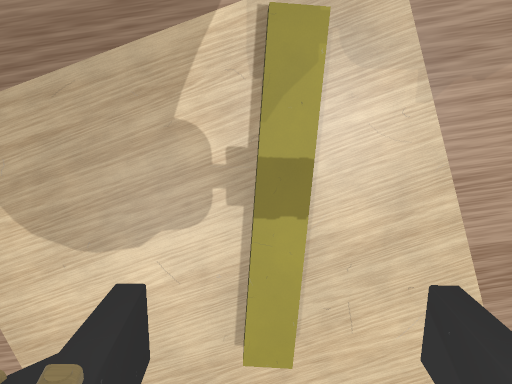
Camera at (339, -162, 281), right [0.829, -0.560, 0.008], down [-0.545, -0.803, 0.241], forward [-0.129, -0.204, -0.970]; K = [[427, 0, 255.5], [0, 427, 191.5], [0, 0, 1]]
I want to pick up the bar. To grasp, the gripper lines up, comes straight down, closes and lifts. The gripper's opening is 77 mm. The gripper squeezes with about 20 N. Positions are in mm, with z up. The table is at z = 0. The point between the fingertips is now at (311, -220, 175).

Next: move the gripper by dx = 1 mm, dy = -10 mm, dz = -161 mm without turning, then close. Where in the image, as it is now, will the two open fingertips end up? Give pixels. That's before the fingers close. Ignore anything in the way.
(218, 199) and (337, 200)

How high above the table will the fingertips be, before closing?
13 mm

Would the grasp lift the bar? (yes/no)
yes

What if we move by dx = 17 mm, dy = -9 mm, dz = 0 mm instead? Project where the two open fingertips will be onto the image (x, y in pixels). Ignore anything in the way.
(218, 316) and (494, 317)

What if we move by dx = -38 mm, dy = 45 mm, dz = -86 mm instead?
(66, 193) and (233, 194)
